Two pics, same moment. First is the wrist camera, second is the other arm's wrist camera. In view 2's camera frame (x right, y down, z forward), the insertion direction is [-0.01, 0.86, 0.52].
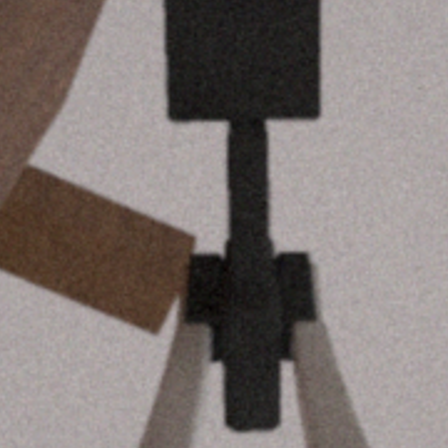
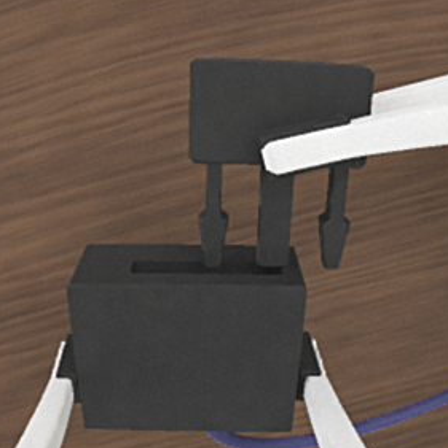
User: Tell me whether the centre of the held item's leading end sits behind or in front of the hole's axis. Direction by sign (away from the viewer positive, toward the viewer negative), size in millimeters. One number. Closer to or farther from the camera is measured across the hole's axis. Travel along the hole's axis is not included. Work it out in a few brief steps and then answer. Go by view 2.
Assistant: View 2: leading end at (271, 262), hole at (206, 267)
View 1: leading end at (247, 119), hole at (258, 102)
Let g be the gap along the axis, d the offset away from view 2's camera, and s the offset to the right in view 2
s ≈ 15.5 mm
In view 2 it looks 1.5 mm out along the axis: 0.9 g + 0.43 d - 0.03 s = 1.5
In view 1 it looks -1.9 mm across the axis (right is positive): -1.0 d + 0.07 s = -1.9
Solving: g = 0.8 mm, d = 3.0 mm
Final answer: 3.0

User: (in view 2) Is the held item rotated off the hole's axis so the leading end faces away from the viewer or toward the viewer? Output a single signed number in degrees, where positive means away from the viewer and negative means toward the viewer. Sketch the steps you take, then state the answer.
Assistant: Leading end at (271, 262)
30 mm back along its center line: (278, 140)
If it were straight, that would be at (278, 140)
The difference has a component of 0.0 px toward the viewer
At about 1.04 px/mm, that's 0.0 / 1.04 = 0.0 mm
Its tail end leans asin(0.0 / 30) = 0° that way
Final answer: 0

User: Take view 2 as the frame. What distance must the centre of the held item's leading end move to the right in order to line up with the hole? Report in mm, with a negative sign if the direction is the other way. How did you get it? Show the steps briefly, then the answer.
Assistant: Leading end at (271, 262), hole at (206, 267)
Gap along the axis ≈ 0.7 mm
Pushed straight in, it lands at (271, 264)
Its miss has a component of 65.0 px to the right
Scale that way ≈ 4.19 px/mm
Offset = 65.0 / 4.19 = 15.5 mm
Final answer: -15.5
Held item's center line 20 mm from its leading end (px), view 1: (249, 235)
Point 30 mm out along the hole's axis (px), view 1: (260, 259)
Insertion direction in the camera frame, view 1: [-0.01, -0.95, -0.31]
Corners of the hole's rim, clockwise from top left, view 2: (132, 260), (280, 262), (283, 275), (129, 273)
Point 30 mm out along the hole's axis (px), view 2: (207, 144)
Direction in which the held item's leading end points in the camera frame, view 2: [-0.01, 0.86, 0.52]
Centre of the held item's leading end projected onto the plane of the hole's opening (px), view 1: (247, 115)
